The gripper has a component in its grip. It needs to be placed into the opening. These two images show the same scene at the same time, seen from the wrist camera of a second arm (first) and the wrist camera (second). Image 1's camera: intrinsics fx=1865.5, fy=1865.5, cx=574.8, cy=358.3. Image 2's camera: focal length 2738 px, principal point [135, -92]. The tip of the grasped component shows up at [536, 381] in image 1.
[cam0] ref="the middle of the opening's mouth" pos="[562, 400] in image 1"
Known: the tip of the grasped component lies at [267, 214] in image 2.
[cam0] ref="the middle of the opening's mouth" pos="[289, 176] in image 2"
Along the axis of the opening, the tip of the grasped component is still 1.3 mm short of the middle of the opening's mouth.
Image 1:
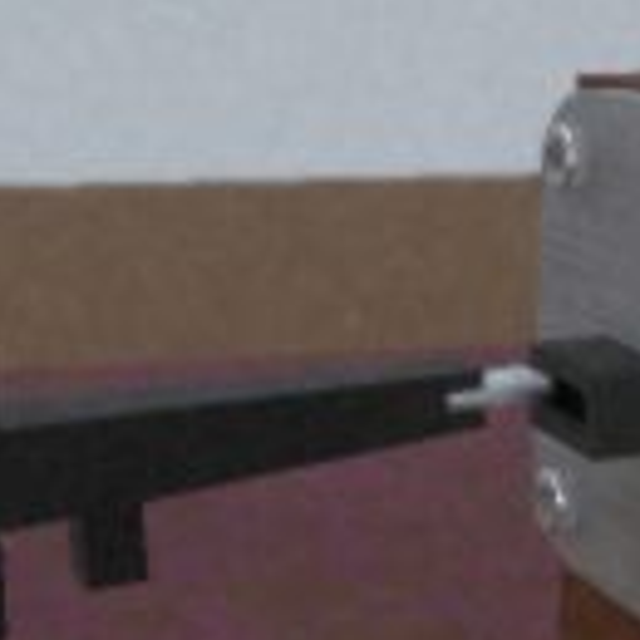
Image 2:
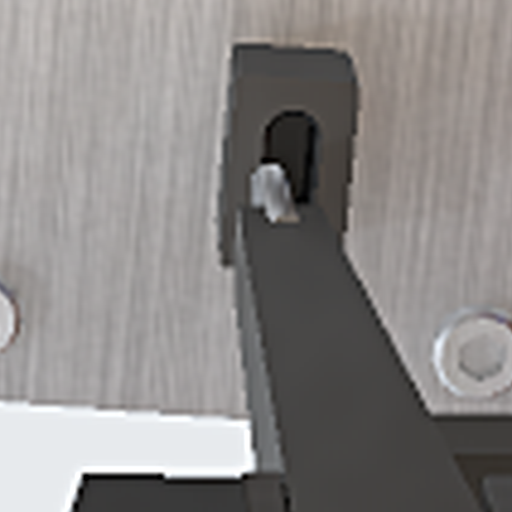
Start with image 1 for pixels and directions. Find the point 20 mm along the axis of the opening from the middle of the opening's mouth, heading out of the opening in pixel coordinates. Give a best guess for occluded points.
[306, 428]
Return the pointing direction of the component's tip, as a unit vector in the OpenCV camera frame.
[0.89, -0.14, 0.44]
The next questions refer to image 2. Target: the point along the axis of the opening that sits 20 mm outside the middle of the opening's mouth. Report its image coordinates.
[313, 313]
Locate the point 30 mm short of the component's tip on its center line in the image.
[335, 452]
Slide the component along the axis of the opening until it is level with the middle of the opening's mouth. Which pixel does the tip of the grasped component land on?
[265, 206]
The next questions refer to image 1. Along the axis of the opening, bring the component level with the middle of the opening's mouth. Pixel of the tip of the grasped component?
[551, 380]
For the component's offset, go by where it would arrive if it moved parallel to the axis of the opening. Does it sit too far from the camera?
Yes.
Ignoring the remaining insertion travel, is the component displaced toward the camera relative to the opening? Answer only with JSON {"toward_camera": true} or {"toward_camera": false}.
{"toward_camera": false}
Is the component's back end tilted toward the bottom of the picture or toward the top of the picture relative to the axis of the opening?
Down
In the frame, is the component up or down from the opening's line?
It's up from the line in the frame.
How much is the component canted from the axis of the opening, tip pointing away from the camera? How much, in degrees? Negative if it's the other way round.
-1
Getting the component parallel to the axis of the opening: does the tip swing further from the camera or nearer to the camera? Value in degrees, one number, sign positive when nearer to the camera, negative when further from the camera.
-1
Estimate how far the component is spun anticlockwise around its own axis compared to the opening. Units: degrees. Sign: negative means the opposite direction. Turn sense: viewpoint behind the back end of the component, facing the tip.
3
